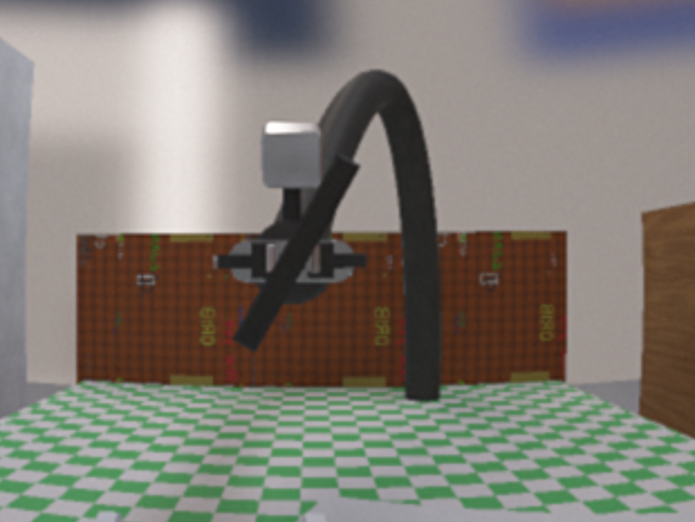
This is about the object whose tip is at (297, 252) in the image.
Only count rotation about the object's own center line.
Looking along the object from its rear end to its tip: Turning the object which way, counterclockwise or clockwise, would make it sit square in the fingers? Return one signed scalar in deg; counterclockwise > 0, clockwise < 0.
-30
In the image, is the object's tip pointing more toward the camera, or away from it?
toward
